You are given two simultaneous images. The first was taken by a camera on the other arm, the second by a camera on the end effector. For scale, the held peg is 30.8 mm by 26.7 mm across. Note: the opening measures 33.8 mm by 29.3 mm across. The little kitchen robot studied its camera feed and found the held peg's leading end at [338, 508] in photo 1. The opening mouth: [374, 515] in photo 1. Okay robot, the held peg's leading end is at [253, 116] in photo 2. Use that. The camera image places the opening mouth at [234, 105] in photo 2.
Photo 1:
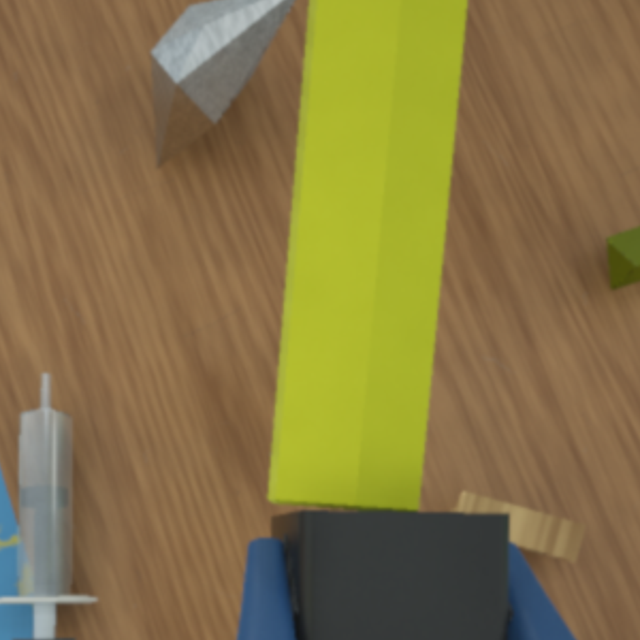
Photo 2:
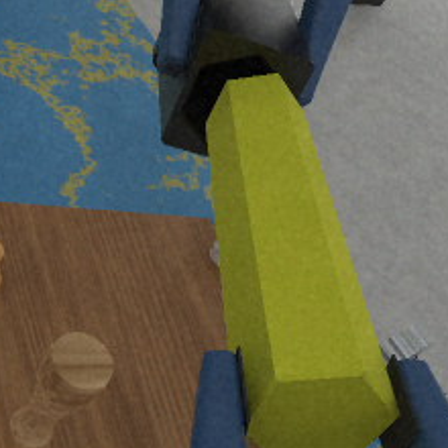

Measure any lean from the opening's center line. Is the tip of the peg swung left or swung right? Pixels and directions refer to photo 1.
It's swung left.
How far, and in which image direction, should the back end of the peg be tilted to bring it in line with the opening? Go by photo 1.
4° to the left
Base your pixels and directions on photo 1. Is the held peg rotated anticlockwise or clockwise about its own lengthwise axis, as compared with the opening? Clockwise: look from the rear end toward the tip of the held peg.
clockwise
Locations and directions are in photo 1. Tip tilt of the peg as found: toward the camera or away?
As found, the tip is tilted 3° away from the camera.
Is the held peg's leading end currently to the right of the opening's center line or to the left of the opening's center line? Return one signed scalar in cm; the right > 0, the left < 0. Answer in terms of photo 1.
-0.70
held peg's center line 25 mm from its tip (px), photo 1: [349, 380]
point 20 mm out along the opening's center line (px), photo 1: [376, 413]
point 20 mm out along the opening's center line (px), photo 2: [241, 140]
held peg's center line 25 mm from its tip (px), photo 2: [261, 154]
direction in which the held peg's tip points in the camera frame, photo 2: [0.06, -0.70, 0.72]
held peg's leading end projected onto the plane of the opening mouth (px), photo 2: [253, 113]
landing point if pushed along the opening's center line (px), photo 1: [338, 514]
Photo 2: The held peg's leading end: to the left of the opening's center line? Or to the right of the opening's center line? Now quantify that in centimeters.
0.51 cm right
